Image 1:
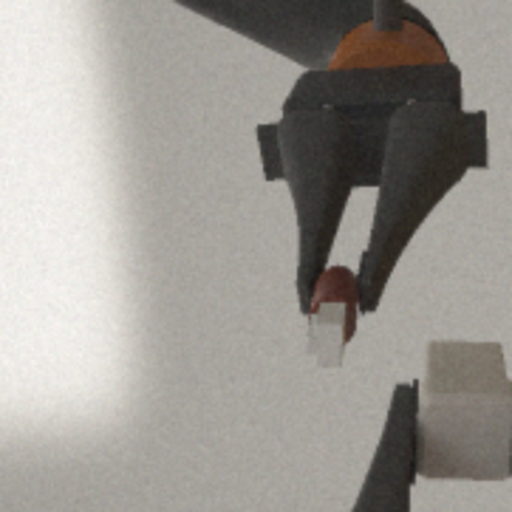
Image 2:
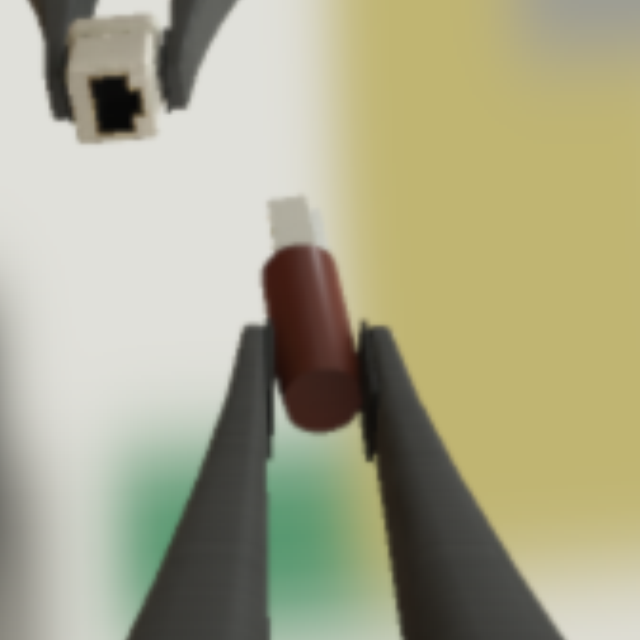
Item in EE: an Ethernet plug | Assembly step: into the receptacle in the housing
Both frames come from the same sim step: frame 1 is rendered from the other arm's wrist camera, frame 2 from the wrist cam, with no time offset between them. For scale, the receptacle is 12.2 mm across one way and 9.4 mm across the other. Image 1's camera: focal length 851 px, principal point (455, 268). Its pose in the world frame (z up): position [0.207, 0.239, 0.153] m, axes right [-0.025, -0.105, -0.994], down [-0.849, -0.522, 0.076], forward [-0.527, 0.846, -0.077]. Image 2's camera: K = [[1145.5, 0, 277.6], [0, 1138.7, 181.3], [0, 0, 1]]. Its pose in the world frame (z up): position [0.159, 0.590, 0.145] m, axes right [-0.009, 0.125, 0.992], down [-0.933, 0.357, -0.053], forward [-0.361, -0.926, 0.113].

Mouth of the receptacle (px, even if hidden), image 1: (462, 374)
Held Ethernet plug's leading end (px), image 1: (329, 346)
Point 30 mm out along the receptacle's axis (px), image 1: (456, 310)
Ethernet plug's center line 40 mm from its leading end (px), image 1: (337, 289)
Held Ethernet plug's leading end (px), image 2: (289, 223)
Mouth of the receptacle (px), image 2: (112, 105)
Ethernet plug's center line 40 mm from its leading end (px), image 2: (319, 384)
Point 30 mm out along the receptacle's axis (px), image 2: (100, 180)
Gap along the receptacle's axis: 31.2 mm
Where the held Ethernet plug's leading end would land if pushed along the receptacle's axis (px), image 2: (278, 142)
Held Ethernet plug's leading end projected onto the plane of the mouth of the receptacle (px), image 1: (314, 417)
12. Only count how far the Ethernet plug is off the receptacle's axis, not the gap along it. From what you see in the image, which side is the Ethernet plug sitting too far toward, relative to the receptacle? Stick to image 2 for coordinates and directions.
The right
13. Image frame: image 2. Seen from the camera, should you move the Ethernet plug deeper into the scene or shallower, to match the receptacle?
Shallower
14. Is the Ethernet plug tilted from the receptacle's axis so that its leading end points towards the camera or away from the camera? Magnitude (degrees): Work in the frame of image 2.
Towards, 5°
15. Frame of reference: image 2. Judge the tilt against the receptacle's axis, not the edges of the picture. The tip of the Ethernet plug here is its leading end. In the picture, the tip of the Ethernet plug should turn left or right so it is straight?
right
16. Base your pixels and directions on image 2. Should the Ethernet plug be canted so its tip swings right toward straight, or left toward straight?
Right
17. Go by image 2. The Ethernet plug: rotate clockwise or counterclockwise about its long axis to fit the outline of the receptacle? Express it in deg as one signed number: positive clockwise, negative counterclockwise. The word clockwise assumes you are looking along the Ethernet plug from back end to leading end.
2
